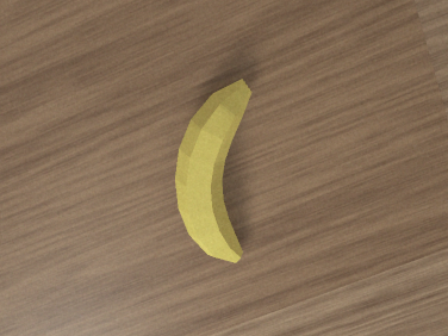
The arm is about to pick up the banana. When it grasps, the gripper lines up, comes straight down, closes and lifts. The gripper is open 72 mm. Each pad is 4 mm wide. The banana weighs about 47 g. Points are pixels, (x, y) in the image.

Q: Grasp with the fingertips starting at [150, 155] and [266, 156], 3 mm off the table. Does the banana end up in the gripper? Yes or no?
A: Yes
